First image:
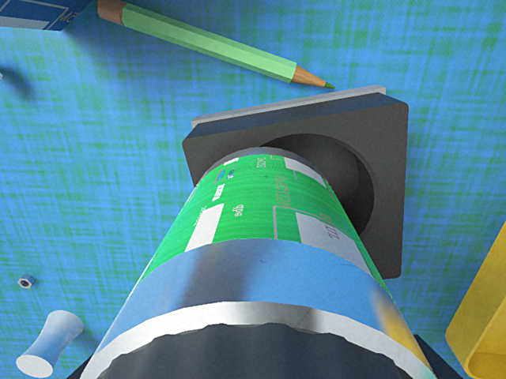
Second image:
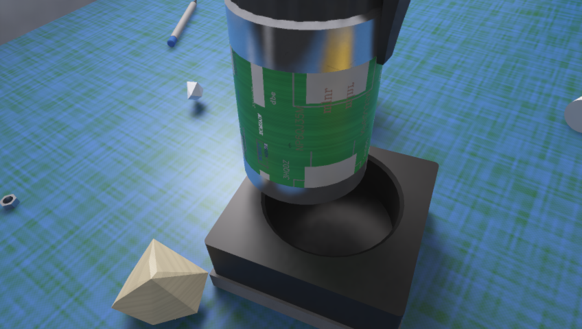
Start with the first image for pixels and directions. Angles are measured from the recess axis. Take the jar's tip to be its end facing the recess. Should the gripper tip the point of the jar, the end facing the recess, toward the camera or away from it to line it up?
Toward the camera
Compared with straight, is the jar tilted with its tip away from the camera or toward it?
It's tilted with its tip away from the camera.
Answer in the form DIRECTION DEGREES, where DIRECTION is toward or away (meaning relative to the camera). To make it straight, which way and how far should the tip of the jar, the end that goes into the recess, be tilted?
toward 4
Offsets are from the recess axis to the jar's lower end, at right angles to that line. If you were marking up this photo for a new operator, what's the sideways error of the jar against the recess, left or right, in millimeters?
Left, 18.3 mm
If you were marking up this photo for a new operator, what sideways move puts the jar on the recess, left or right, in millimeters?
Right, 18.3 mm
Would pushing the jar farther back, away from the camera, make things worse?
No
